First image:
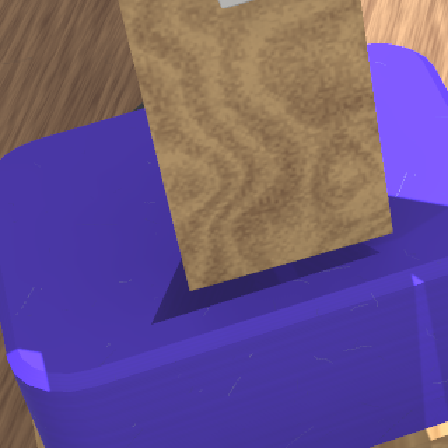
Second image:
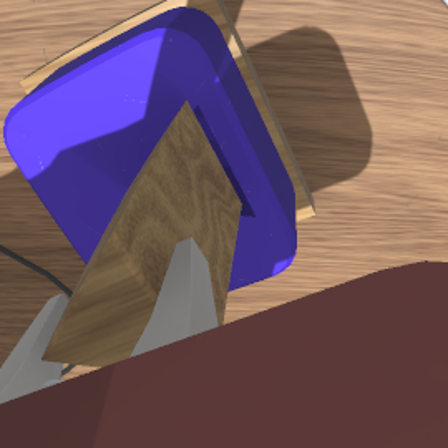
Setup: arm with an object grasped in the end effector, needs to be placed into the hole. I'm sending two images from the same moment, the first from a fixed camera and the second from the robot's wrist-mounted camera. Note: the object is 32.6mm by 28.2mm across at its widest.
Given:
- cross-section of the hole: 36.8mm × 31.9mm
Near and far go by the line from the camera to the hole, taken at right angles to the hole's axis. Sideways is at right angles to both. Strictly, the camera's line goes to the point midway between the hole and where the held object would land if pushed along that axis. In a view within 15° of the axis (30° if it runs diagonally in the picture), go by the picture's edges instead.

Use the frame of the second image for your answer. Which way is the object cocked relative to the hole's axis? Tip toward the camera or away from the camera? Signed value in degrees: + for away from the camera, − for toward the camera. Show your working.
If it were straight, the object would be seen about 27° from end-on
It's seen about 25° from end-on
Its back end leans 27 - 25 = 2° toward the camera, so its tip points away from the camera
Final answer: 2
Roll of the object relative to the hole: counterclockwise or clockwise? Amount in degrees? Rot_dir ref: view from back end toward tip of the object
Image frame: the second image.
counterclockwise, 1°
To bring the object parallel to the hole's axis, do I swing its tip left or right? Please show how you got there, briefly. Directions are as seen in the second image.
Tip at (184, 166)
50 mm back along its center line: (142, 269)
If it were straight, that would be at (148, 278)
The difference has a component of 7.9 px left
At about 5.12 px/mm, that's 7.9 / 5.12 = 1.5 mm
Its back end leans asin(1.5 / 50) = 2° that way, so its tip points right
Final answer: left
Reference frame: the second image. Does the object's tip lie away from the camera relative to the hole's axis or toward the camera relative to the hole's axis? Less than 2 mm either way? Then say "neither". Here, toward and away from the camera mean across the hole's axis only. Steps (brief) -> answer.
The second image: tip at (184, 166), hole at (193, 177)
The first image: tip at (278, 229), hole at (251, 245)
Let g be the gap along the axis, d the offset away from the second image's camera, and s the offset to the right in the second image
s ≈ -3.2 mm
In the second image it looks -2.3 mm out along the axis: 0.46 g + 0.89 d + 0.02 s = -2.3
In the first image it looks 1.5 mm out along the axis: 0.76 g + 0.42 d - 0.5 s = 1.5
Solving: g = 1.8 mm, d = -3.4 mm
Final answer: toward
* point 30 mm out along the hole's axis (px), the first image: (211, 97)
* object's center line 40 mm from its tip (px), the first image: (237, 20)
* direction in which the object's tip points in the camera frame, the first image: [0.07, 0.76, 0.65]
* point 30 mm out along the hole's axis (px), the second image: (176, 236)
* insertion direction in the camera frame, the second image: [-0.04, -0.64, 0.77]
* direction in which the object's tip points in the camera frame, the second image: [-0.02, -0.61, 0.79]
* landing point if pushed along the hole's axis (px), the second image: (185, 163)
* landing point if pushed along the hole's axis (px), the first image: (280, 236)
